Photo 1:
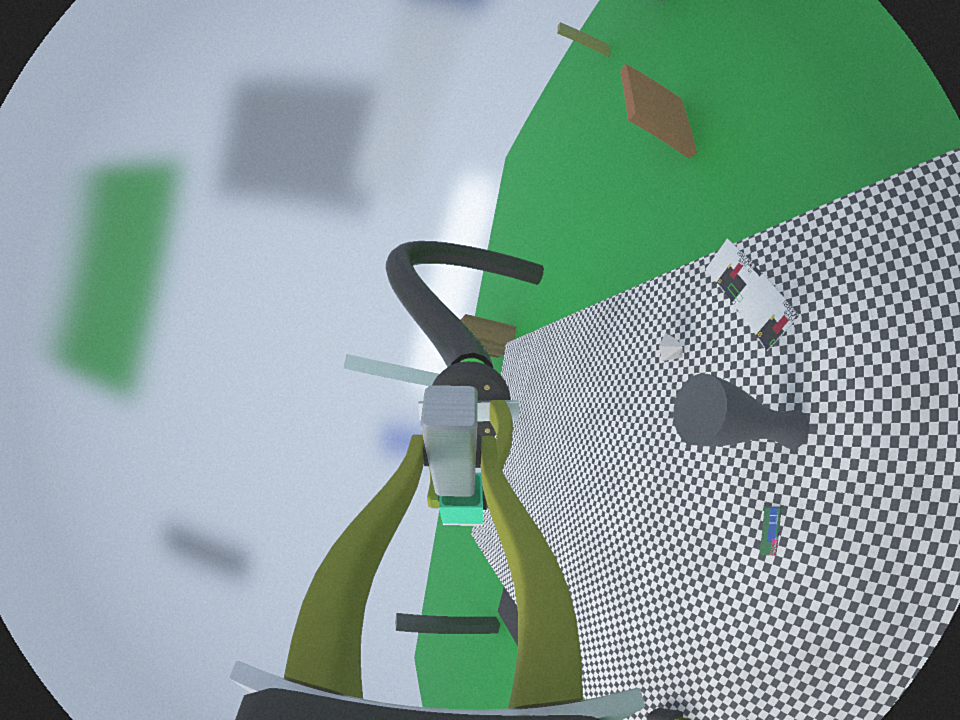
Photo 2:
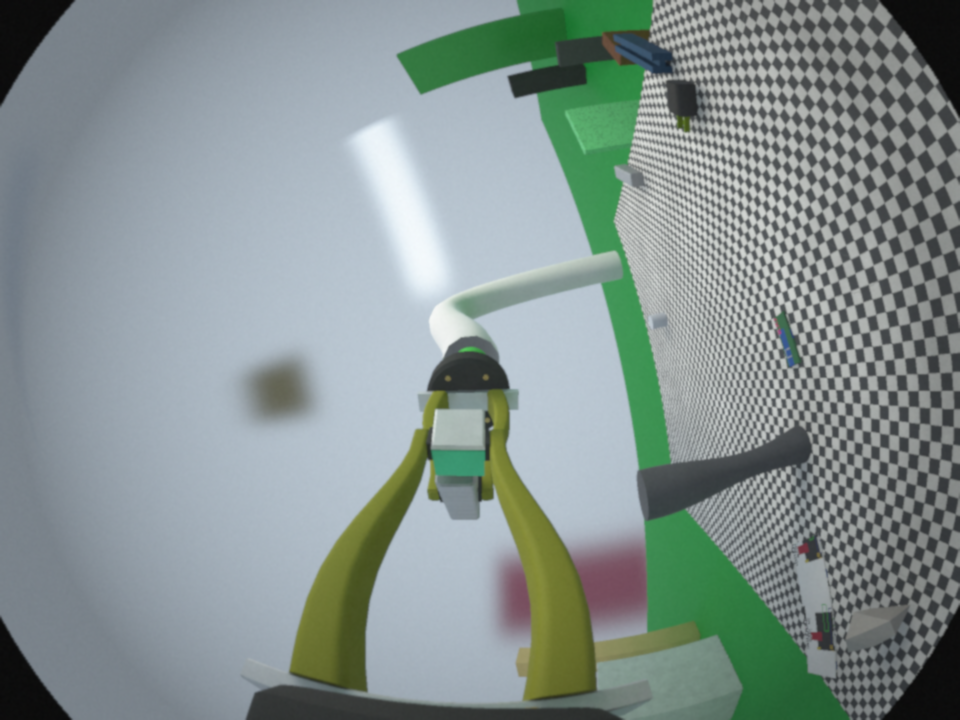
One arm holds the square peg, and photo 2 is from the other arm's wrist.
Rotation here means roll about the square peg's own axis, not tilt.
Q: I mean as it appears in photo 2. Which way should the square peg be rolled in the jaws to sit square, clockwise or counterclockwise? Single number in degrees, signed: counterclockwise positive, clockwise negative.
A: 0
